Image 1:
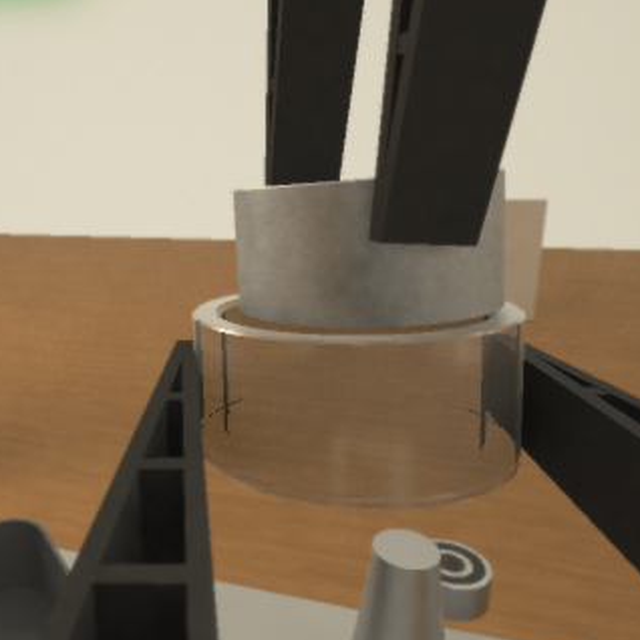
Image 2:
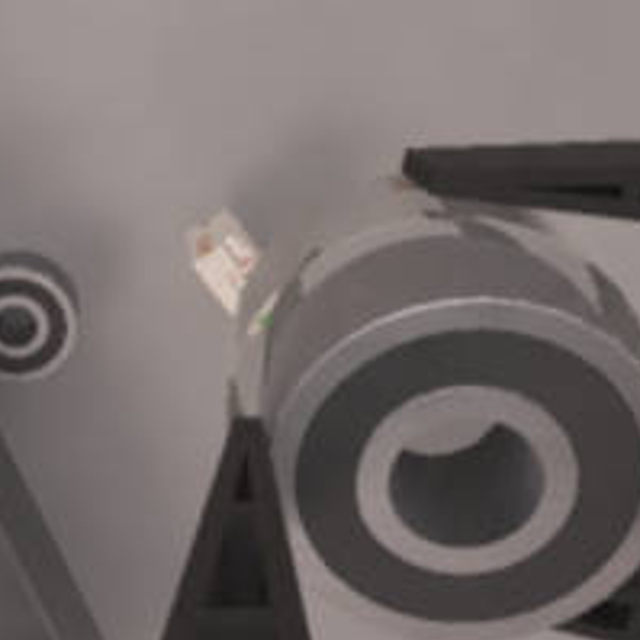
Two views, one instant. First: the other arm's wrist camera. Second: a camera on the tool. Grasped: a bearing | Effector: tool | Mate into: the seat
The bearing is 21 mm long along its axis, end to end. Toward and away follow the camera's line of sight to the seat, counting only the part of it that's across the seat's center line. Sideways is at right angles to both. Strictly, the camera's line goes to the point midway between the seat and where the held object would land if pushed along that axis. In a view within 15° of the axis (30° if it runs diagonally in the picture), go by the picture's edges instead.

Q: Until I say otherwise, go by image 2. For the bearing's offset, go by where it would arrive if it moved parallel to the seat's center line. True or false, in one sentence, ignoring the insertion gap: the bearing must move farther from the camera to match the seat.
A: True, it must move farther from the camera.

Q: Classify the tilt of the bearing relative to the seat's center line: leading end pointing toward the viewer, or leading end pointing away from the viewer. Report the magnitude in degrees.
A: 1° toward

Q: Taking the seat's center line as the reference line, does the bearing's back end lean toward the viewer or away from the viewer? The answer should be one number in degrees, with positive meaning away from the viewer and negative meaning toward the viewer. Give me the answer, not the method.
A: +1

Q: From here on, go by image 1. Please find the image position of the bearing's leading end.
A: (364, 301)

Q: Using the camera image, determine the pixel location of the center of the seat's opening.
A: (346, 307)

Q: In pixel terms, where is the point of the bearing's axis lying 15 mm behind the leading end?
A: (361, 215)

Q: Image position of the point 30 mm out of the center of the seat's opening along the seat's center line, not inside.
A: (345, 129)

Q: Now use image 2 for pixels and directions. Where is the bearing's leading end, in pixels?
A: (435, 397)

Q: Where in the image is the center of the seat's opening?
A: (435, 418)

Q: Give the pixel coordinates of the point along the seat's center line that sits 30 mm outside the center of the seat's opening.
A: (481, 549)

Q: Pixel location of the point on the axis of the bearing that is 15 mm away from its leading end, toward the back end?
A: (456, 456)

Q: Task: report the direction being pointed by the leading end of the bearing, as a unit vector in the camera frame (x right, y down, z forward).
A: [0.13, -0.38, 0.92]

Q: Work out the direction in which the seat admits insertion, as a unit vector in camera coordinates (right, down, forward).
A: [0.12, -0.36, 0.93]

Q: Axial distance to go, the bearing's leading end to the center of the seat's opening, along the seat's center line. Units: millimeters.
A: 0.7 mm

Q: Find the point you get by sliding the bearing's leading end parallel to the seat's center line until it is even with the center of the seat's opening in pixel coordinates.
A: (434, 395)

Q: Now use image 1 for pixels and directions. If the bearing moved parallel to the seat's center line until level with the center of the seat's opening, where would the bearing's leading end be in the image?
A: (364, 305)

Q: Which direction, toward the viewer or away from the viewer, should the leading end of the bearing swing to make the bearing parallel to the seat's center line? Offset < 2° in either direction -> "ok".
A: ok

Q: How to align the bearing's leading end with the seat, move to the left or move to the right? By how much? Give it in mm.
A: 2.9 mm left

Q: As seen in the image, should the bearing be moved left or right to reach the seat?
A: Left
